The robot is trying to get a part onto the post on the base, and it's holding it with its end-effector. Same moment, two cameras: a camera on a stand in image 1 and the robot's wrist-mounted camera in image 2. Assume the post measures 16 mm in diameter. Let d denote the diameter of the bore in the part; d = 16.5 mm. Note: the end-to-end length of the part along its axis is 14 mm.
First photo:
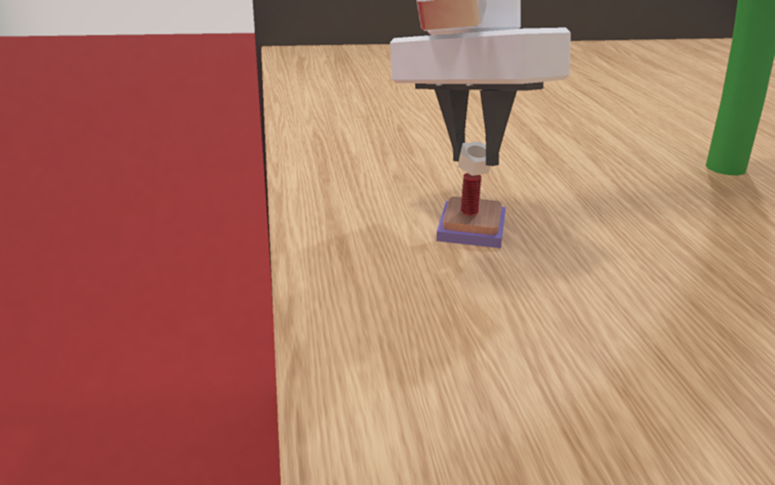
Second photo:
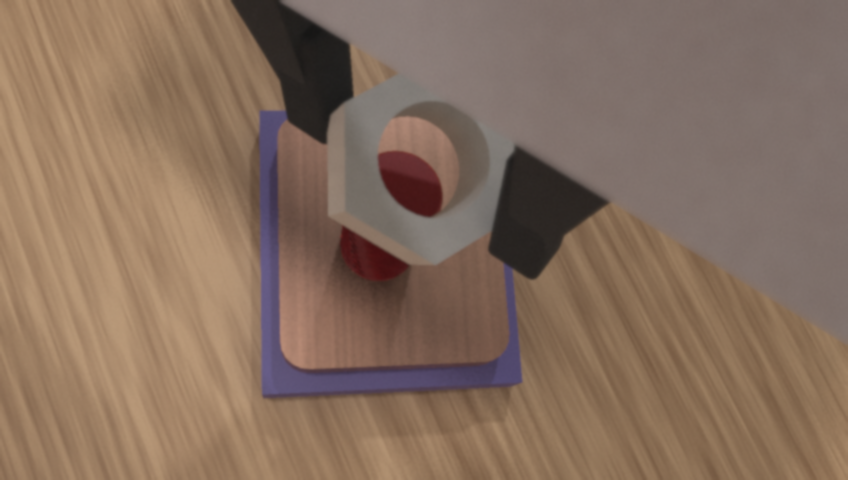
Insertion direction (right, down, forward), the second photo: [-0.15, 0.26, 0.95]
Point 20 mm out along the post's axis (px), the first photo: (474, 152)

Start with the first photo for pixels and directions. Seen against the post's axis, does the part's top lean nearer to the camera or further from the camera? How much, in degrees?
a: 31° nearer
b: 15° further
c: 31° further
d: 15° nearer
d
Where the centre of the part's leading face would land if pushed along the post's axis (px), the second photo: (401, 188)
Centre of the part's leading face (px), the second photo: (408, 169)
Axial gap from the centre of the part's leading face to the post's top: 9 mm

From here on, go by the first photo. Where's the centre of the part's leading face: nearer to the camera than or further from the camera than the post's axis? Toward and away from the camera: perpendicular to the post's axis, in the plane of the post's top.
Further

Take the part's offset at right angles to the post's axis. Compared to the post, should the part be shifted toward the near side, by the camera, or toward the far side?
Toward the near side, 1 mm.
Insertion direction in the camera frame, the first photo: [-0.02, 0.88, 0.47]
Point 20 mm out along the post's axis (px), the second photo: (415, 148)
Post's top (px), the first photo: (472, 175)
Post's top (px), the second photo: (397, 192)
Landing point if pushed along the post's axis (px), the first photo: (473, 175)
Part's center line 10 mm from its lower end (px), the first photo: (476, 155)
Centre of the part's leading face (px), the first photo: (474, 165)

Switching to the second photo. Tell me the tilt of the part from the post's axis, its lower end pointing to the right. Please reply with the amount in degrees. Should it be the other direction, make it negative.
-12

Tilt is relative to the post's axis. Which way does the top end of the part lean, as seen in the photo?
Right
